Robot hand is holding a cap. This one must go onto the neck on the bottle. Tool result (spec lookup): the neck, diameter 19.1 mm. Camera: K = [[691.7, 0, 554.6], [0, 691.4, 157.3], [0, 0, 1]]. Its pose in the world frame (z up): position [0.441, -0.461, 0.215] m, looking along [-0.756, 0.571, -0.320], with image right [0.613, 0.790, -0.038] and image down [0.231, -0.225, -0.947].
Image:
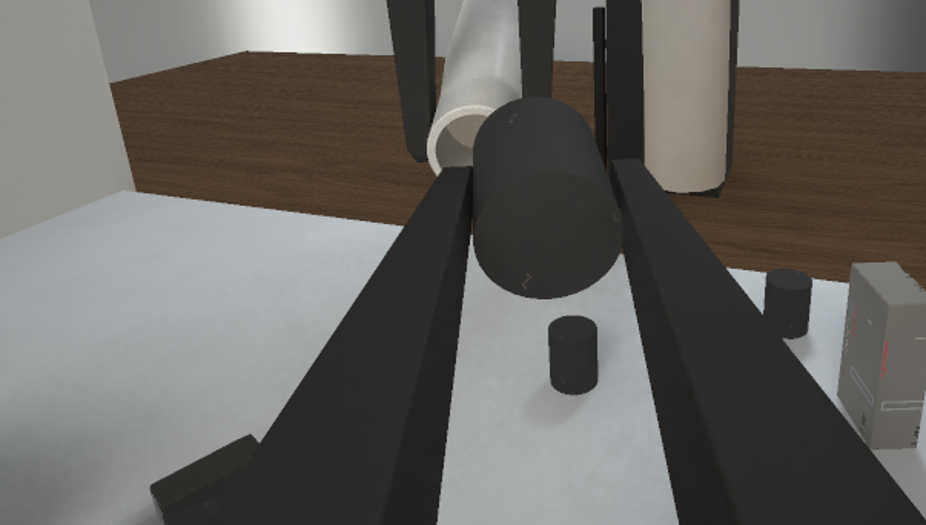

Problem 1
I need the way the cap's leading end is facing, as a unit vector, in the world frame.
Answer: [-0.84, 0.52, 0.16]
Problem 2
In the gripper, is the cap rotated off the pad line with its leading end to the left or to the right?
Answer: Left
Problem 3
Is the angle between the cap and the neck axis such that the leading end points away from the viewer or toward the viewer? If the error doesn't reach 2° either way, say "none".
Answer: Toward
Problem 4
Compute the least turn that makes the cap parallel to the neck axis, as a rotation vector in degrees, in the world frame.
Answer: [-2, -2, -3]
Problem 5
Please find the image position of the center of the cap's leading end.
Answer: (534, 152)
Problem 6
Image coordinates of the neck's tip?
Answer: (475, 151)
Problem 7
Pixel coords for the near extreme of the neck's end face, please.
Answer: (476, 105)
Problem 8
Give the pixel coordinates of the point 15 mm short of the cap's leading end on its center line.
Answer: (541, 191)
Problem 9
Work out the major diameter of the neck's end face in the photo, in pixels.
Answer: 98
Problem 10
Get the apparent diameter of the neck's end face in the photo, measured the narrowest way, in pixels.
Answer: 88
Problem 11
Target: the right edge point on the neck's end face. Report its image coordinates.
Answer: (524, 153)
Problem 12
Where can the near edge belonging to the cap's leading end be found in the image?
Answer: (537, 96)
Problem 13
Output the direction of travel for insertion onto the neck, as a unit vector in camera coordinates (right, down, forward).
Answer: [-0.05, -0.42, 0.91]
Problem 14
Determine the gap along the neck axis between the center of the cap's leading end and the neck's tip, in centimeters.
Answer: 0.10
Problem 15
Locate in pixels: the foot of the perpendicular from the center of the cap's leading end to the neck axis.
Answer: (475, 153)
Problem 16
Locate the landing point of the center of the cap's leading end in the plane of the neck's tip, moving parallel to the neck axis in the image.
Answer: (534, 150)
